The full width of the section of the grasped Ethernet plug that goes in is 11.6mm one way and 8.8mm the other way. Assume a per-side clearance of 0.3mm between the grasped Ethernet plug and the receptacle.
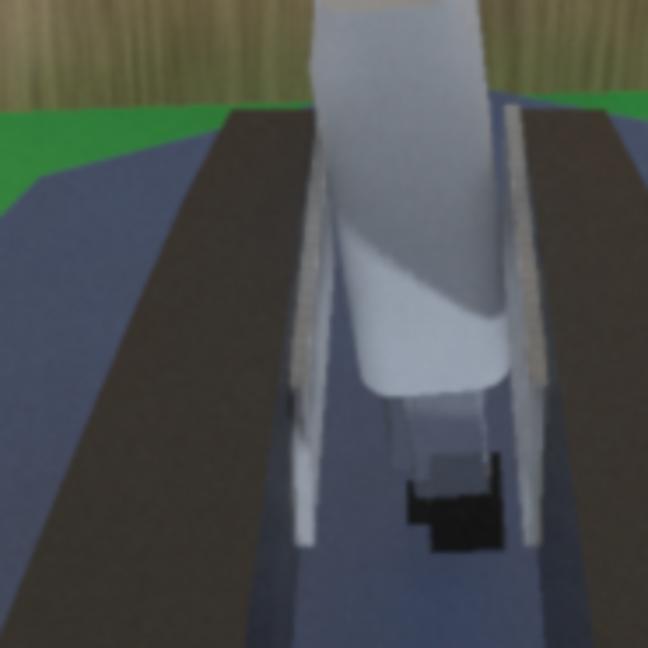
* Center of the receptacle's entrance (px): (466, 501)
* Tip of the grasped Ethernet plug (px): (451, 445)
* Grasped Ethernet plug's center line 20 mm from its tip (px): (430, 284)
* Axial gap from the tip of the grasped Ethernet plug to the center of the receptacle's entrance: 0.0085 m
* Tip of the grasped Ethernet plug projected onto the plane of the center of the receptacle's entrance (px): (454, 512)

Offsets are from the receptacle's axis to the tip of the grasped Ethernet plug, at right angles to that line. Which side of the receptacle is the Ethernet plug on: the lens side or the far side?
the lens side

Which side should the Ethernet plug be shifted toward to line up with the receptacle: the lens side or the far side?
the far side

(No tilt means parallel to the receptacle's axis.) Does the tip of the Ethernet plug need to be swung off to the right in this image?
No.

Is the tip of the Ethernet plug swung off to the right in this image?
Yes.

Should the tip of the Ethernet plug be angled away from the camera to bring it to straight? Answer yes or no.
no

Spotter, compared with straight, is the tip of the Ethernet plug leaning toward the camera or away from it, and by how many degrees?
Away from the camera, 3°
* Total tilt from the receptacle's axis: 5°
